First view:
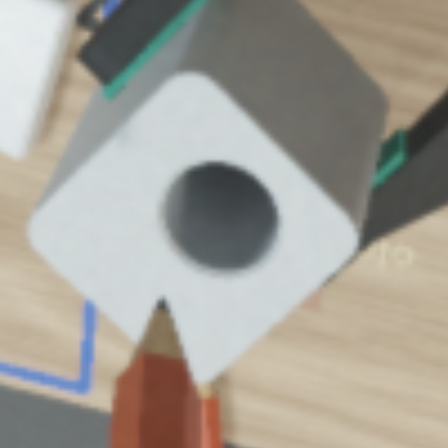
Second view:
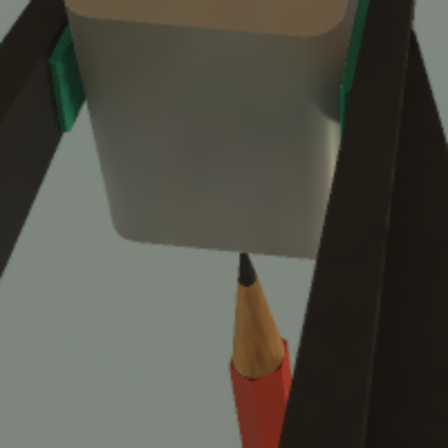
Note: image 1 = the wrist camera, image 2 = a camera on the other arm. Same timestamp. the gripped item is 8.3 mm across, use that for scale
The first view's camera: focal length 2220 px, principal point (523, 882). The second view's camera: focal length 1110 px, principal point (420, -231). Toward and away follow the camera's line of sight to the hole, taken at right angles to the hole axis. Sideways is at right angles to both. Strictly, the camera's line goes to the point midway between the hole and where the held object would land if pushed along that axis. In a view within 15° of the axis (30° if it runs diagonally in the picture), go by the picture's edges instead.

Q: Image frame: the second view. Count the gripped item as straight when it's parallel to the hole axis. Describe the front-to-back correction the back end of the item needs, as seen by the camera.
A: Leaning away from the camera
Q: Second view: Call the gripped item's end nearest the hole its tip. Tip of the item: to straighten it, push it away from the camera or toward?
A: Toward
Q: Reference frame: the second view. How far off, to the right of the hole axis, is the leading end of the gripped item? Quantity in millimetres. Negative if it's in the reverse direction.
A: -1.8
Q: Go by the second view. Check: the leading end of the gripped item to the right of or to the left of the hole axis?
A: left
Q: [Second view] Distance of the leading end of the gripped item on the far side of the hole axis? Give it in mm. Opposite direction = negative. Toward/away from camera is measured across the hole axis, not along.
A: 2.2
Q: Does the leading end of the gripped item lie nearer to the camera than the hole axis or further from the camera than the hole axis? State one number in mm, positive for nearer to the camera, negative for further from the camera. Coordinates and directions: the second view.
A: -2.2
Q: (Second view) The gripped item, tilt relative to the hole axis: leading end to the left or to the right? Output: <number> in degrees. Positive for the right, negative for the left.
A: -1.7
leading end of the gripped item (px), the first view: (162, 300)
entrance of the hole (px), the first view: (220, 219)
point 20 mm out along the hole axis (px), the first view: (190, 305)
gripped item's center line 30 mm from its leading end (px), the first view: (155, 440)
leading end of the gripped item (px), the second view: (243, 251)
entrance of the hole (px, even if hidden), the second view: (250, 168)
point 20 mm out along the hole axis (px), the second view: (259, 264)
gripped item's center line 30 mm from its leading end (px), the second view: (265, 400)
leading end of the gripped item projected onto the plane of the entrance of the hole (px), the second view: (233, 154)
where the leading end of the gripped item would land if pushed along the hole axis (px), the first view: (194, 213)
